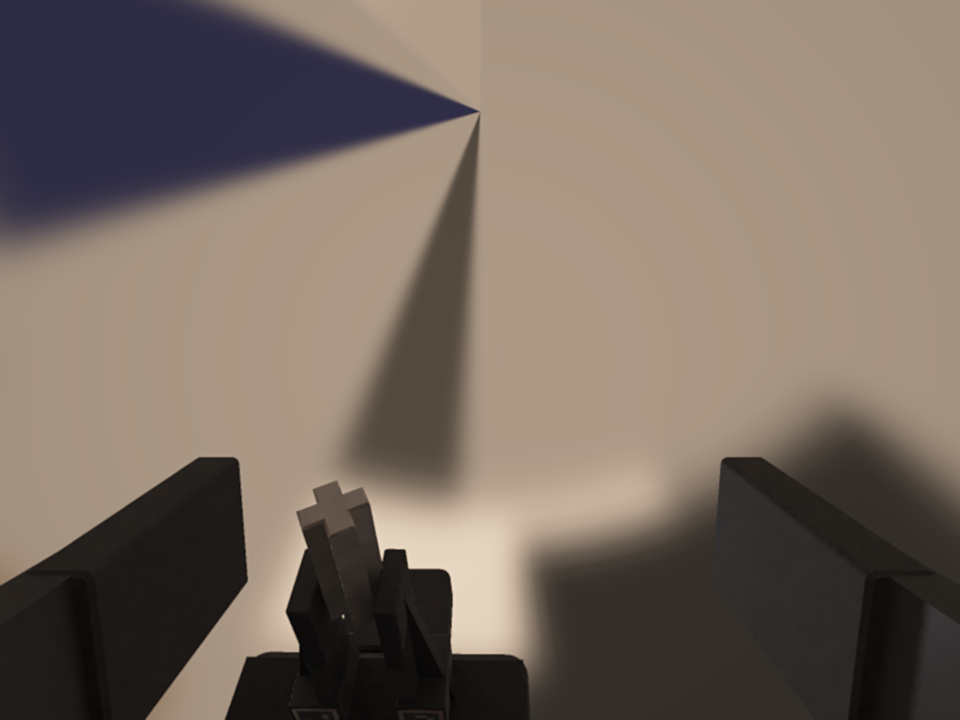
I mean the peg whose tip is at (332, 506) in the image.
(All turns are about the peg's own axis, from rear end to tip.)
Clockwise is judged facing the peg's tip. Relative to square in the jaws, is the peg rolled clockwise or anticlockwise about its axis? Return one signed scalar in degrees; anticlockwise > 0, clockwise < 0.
+28
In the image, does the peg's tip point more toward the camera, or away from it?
Toward
